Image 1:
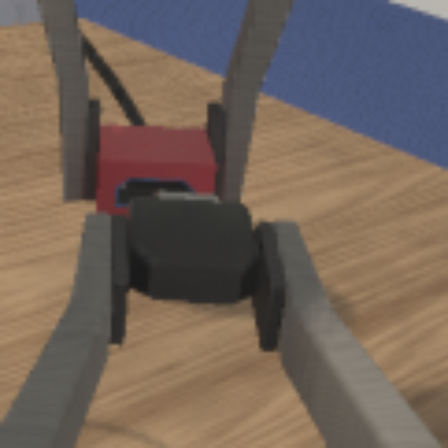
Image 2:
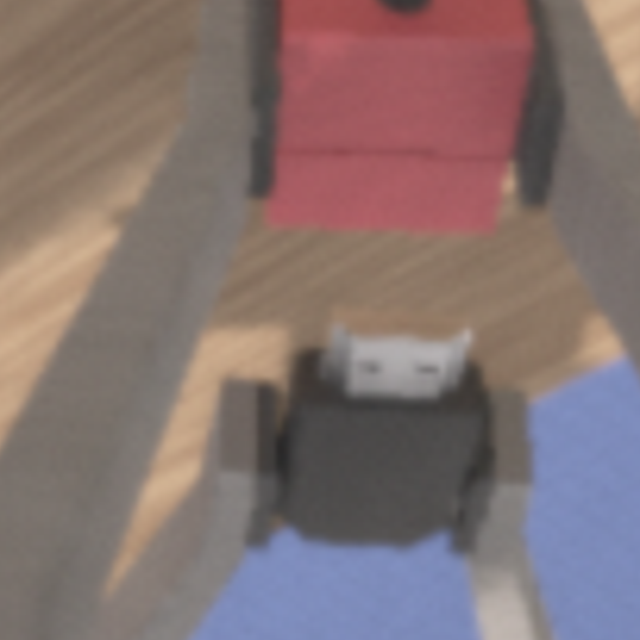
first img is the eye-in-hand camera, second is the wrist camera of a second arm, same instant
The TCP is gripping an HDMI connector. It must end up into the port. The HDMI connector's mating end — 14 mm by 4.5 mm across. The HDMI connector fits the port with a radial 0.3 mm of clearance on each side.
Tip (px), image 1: [185, 204]
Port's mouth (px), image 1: [155, 193]
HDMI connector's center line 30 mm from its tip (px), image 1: [193, 271]
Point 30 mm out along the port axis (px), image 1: [165, 254]
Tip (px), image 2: [402, 325]
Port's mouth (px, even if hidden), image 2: [376, 185]
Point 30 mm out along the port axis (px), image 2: [349, 380]
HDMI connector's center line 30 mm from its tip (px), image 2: [363, 499]
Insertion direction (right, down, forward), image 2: [0.01, -0.70, -0.71]
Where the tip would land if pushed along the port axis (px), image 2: [420, 214]
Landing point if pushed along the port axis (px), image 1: [178, 174]

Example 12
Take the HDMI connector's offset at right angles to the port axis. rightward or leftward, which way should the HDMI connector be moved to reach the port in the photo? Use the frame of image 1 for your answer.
leftward

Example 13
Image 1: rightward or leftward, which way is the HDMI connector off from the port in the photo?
rightward

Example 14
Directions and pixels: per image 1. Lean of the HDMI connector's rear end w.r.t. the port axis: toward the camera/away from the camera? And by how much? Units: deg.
Toward, 0.8°

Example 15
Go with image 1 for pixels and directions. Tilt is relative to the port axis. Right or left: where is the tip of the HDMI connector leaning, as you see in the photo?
right
